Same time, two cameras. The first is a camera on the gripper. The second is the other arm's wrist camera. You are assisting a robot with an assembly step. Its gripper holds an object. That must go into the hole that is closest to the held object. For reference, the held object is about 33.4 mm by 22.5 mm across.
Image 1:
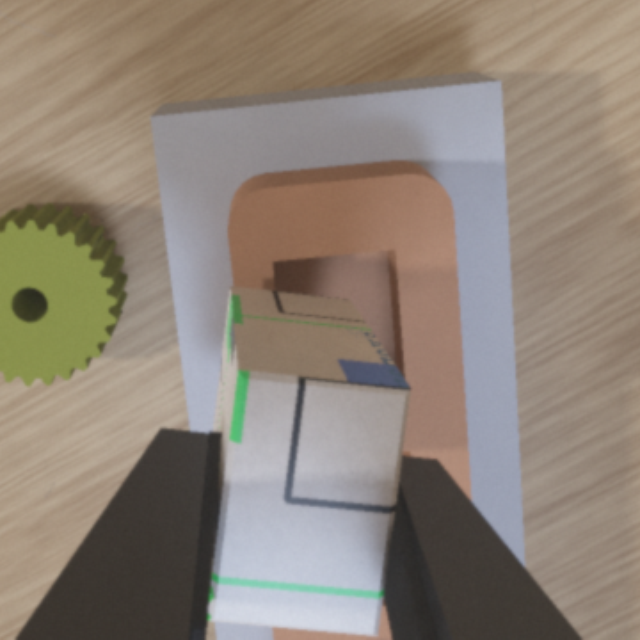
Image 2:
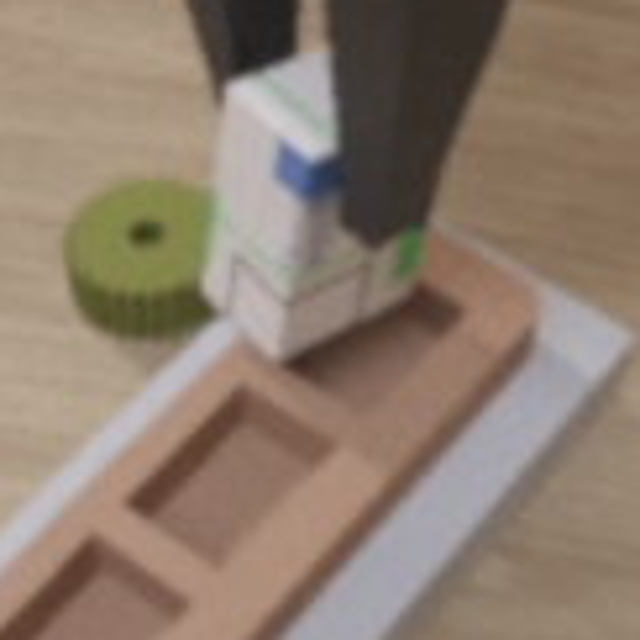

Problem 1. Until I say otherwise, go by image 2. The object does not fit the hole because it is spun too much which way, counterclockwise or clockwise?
clockwise

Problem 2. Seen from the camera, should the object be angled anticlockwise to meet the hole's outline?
Yes

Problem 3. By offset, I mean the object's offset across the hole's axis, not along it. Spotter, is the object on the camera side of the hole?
No

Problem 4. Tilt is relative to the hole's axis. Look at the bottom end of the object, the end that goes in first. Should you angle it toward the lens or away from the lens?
away

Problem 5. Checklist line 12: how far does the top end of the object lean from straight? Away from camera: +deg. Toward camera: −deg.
3.1°
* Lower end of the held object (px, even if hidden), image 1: (278, 378)
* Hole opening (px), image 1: (341, 340)
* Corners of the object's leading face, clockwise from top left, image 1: (233, 289), (344, 302), (323, 465), (213, 454)
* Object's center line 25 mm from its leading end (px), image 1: (291, 430)
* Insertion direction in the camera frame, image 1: [0.01, -0.19, 0.98]
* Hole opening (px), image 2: (370, 332)
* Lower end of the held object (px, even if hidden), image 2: (305, 295)
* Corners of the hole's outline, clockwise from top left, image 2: (267, 357), (374, 254), (470, 309), (365, 418)
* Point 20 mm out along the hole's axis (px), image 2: (375, 262)
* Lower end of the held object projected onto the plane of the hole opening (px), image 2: (305, 314)
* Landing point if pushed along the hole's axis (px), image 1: (278, 366)
